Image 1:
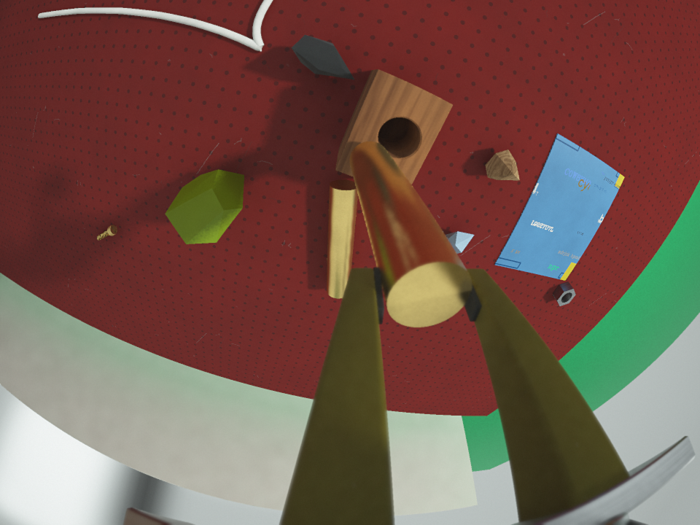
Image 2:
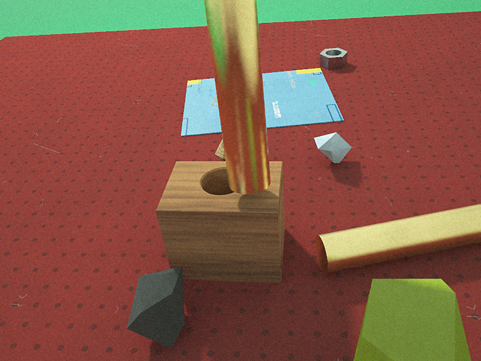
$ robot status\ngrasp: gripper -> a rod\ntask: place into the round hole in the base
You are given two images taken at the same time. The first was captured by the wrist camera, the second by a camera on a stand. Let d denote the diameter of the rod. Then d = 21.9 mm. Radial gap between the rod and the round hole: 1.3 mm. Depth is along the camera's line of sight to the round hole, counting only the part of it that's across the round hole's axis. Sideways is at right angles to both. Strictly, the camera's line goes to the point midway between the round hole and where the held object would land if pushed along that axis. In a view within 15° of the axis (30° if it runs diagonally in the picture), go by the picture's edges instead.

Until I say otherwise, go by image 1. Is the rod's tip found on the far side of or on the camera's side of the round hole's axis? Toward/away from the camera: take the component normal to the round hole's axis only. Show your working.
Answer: Image 1: tip at (369, 160), round hole at (399, 138)
Image 2: tip at (249, 182), round hole at (222, 180)
Let g be the gap along the axis, d the offset away from image 1's camera, and s the offset to the right in image 1
s ≈ -20.3 mm
In image 1 it looks 1.1 mm out along the axis: 0.26 g + 0.94 d + 0.22 s = 1.1
In image 2 it looks -3.0 mm out along the axis: 0.81 g + 0.31 d + 0.5 s = -3.0
Solving: g = 7.3 mm, d = 3.9 mm
Final answer: Far side

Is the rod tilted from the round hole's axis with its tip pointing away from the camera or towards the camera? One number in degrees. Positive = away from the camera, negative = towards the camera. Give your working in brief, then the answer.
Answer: If it were straight, the rod would be seen about 17° from end-on
It's seen about 19° from end-on
Its back end leans 19 - 17 = 2° away from the camera, so its tip points towards the camera
Final answer: -2

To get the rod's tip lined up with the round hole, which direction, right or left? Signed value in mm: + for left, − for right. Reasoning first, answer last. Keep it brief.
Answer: Tip at (369, 160), round hole at (399, 138)
Gap along the axis ≈ 7.5 mm
Pushed straight in, it lands at (368, 156)
Its miss has a component of 35.4 px left
Scale that way ≈ 1.75 px/mm
Offset = 35.4 / 1.75 = 20.2 mm
Final answer: -20.2

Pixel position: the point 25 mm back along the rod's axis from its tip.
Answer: (376, 175)

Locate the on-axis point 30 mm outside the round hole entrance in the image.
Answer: (408, 152)

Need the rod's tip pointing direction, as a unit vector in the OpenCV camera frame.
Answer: [-0.08, -0.61, 0.79]

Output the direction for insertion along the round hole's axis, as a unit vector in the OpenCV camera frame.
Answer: [0.01, -0.60, 0.80]

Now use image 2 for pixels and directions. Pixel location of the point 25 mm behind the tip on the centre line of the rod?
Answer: (245, 139)

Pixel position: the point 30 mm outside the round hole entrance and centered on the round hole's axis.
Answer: (216, 134)

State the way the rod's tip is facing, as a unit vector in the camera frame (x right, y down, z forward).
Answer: [0.10, 0.85, 0.52]

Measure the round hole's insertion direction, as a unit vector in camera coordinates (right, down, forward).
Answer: [0.08, 0.80, 0.59]

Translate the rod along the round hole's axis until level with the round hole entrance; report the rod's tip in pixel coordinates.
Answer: (250, 194)

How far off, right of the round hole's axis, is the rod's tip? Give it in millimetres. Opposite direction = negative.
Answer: 14.2
